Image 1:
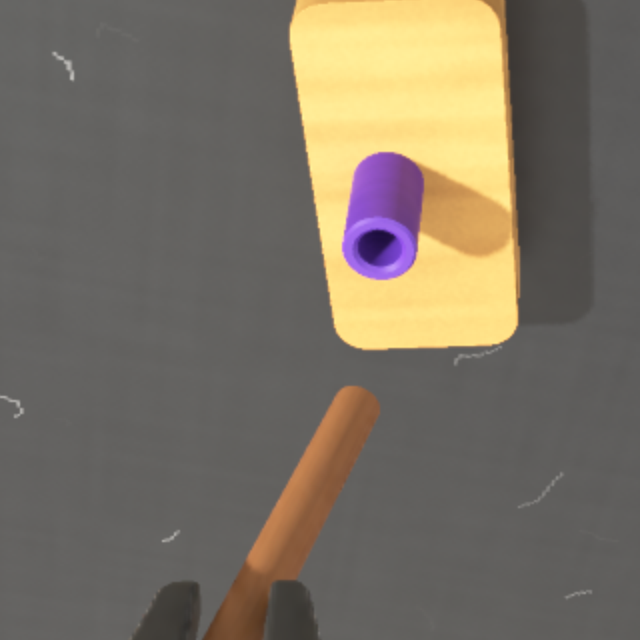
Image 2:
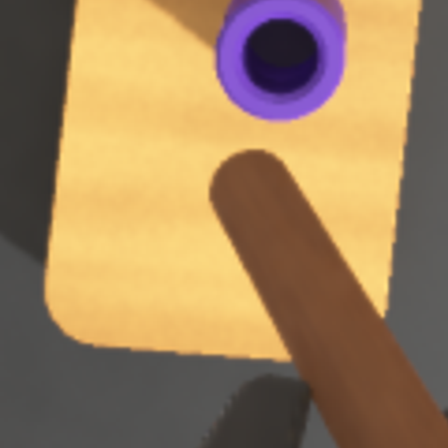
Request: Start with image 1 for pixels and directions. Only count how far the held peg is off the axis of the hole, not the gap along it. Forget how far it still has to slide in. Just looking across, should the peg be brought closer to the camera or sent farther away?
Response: farther away

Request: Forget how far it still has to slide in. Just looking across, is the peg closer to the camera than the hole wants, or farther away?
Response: closer

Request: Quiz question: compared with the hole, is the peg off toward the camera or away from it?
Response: Toward it

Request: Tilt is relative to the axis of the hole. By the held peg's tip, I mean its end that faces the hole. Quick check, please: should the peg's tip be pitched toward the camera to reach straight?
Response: Yes

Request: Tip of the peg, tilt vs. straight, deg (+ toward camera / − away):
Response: -3°

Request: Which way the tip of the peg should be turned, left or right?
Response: It should be turned to the left.

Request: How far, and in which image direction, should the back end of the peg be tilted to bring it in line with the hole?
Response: 13° to the right
